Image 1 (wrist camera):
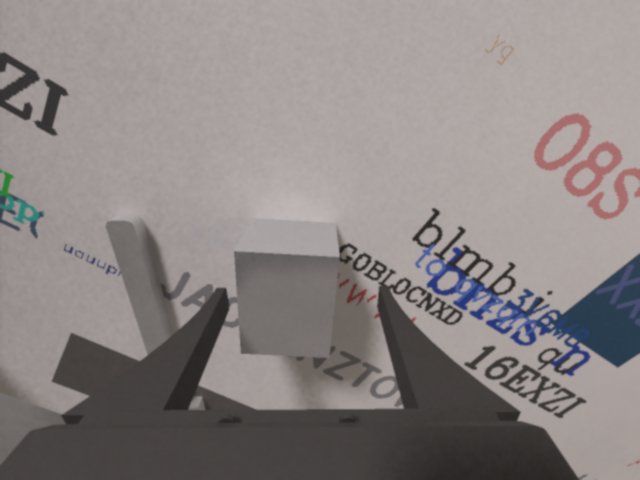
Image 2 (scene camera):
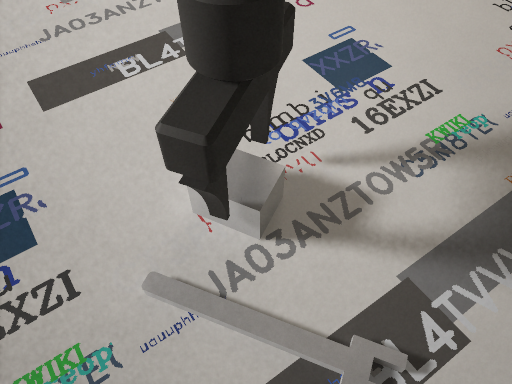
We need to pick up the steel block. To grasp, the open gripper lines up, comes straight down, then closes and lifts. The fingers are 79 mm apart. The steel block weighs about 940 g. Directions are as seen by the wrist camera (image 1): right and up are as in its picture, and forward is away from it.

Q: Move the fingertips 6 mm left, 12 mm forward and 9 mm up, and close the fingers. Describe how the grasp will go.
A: It's held firmly, and lifts cleanly.

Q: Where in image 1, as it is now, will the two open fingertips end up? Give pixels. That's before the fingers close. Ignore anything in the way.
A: (224, 277) and (363, 276)

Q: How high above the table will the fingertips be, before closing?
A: 15 mm
